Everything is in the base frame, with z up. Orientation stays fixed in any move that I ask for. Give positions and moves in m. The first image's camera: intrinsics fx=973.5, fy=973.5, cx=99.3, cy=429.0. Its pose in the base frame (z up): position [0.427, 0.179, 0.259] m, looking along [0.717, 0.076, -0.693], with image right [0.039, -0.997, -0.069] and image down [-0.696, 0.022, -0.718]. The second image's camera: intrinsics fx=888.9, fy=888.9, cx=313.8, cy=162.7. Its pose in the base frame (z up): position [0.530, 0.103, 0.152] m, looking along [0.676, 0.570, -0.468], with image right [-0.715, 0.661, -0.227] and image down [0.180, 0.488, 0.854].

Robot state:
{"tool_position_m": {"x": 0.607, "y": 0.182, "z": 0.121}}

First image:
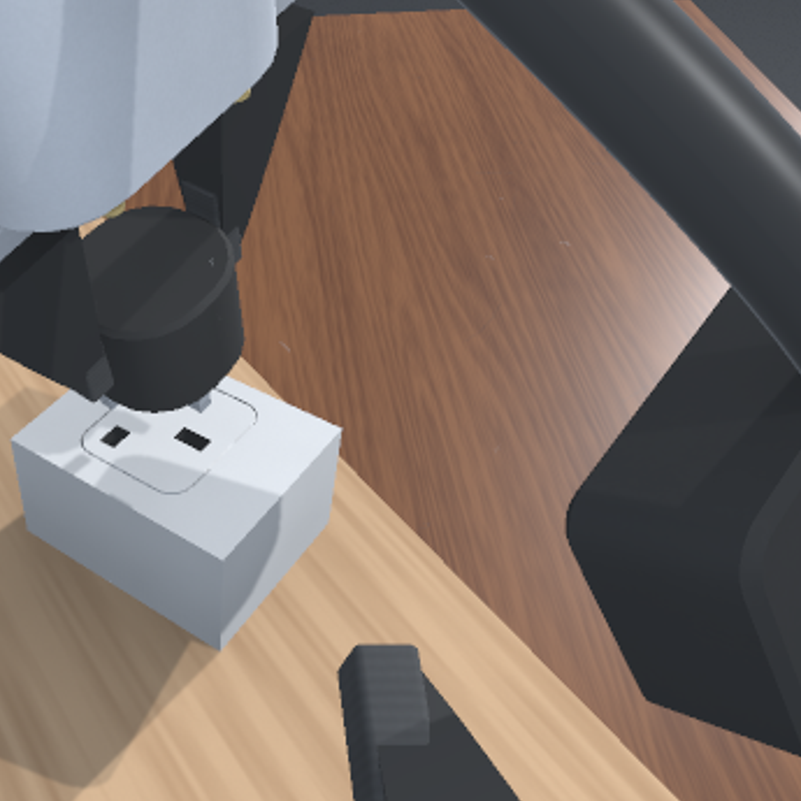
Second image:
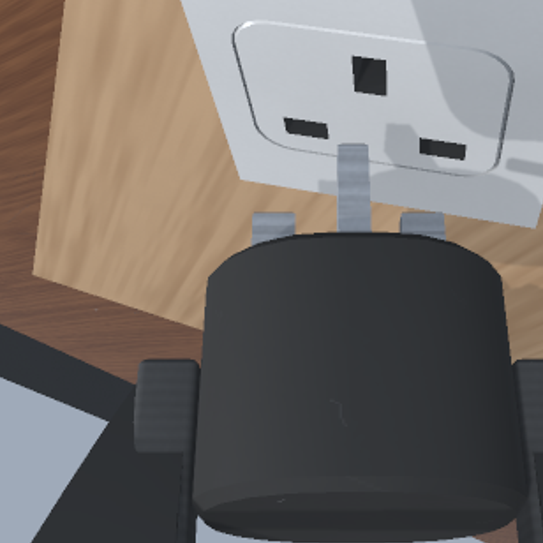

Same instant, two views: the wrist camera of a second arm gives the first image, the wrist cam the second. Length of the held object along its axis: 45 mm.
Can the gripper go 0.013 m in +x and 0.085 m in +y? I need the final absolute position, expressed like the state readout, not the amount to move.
{"x": 0.620, "y": 0.267, "z": 0.121}
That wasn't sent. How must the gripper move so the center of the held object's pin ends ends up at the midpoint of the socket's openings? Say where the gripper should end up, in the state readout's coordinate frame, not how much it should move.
{"x": 0.607, "y": 0.183, "z": 0.107}
